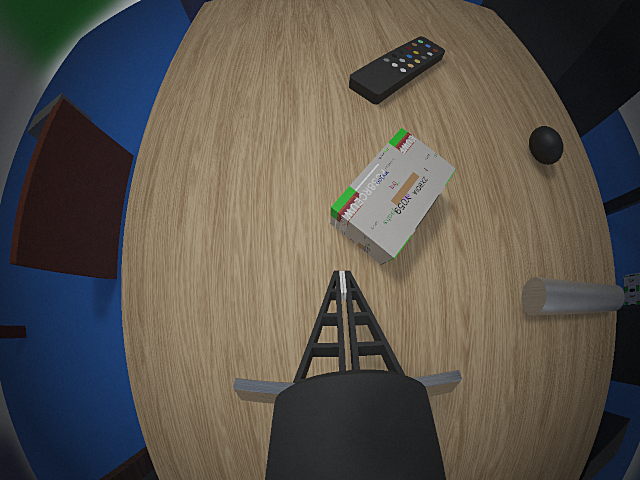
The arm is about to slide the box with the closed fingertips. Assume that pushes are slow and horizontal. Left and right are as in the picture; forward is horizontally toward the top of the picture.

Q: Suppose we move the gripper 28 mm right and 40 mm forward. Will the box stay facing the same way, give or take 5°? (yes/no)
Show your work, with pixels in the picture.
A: The push goes from (341, 274) to (379, 219).
In the picture, it goes mostly up.
The center of mass is at (392, 196). Projected to the push's height, it's at (395, 193).
The push's line passes through the center of mass.
Pushing up, through the center of mass, slides it with almost no turn.
Answer: yes

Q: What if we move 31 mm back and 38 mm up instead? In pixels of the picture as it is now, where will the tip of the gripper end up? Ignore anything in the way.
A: (346, 327)

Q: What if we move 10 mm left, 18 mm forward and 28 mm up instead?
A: (327, 242)
